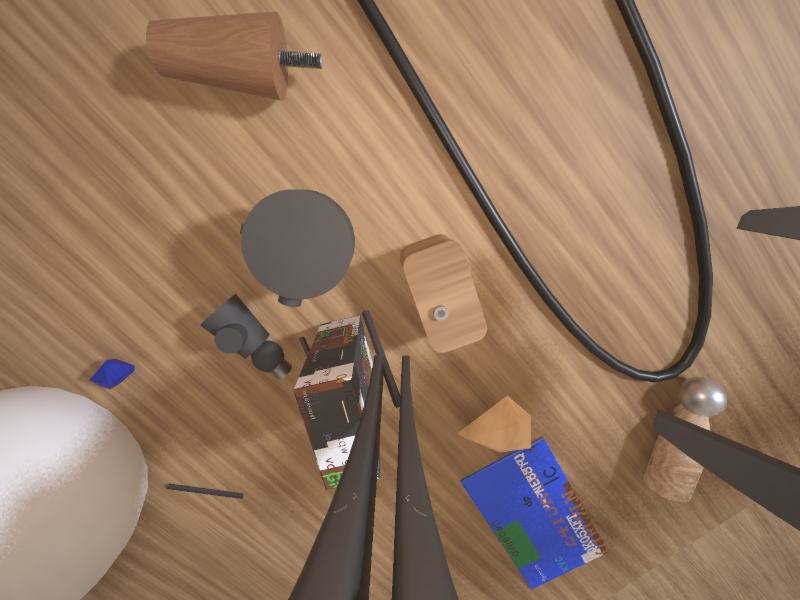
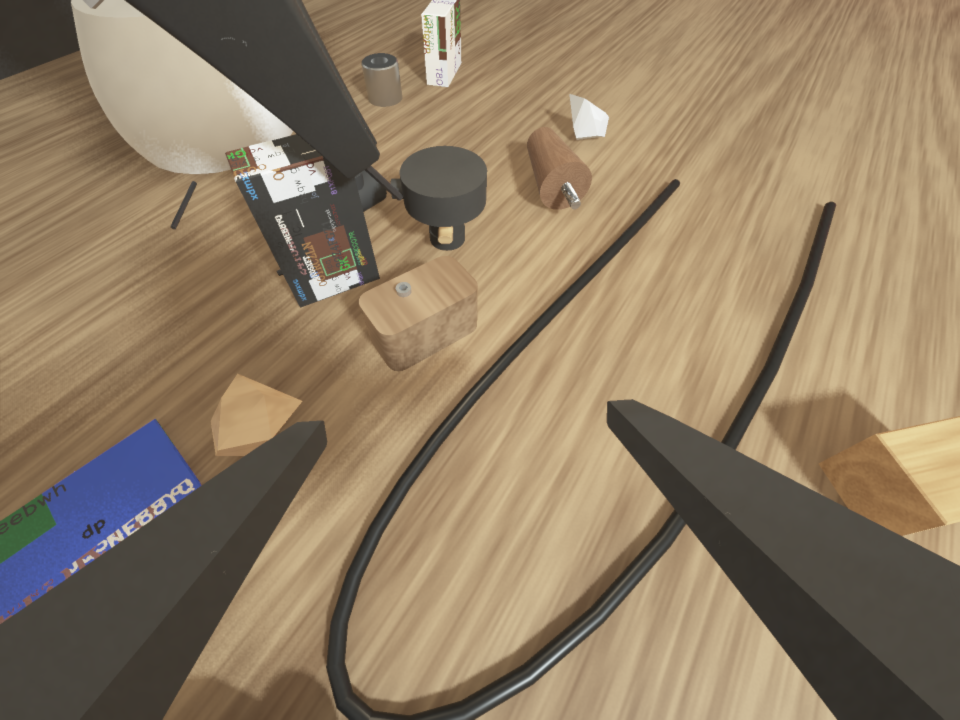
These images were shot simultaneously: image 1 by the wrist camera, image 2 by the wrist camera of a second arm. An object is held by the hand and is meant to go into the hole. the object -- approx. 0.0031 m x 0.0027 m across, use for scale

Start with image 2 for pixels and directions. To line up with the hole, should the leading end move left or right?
Left
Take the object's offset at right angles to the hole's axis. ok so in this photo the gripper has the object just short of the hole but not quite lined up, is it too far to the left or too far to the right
too far to the right
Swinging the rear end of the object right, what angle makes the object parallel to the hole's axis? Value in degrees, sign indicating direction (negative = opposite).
27
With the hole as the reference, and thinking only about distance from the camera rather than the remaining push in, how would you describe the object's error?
Further from the camera than the target
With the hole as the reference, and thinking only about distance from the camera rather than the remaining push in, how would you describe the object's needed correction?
Closer to the camera
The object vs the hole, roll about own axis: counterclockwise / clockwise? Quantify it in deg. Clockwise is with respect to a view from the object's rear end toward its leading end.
Unclear from this view: somewhere between 26° clockwise and 9° counterclockwise. I'd look again from closer, or from another side.
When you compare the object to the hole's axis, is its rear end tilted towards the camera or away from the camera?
Towards
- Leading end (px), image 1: [365, 312]
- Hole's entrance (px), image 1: [441, 313]
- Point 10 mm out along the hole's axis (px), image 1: [445, 320]
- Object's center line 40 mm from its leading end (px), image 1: [396, 398]
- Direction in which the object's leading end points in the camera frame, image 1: [-0.30, -0.67, 0.68]
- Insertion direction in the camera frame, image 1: [-0.05, -0.26, 0.96]
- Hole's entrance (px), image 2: [403, 287]
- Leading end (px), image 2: [400, 197]
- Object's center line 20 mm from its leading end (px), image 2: [373, 172]
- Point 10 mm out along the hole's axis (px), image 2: [400, 270]
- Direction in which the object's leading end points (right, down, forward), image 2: [0.38, 0.15, 0.91]
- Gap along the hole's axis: 20 mm
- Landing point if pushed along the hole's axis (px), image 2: [406, 234]
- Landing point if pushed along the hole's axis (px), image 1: [366, 298]
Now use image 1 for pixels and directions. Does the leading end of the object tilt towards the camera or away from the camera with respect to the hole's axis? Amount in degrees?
Towards, 31°
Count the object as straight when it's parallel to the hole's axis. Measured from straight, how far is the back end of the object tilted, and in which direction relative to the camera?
31°, away from the camera
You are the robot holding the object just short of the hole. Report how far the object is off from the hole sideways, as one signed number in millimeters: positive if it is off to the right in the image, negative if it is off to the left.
-30 mm
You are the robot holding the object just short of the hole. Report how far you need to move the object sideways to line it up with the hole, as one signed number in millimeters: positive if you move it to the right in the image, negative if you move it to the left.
+30 mm
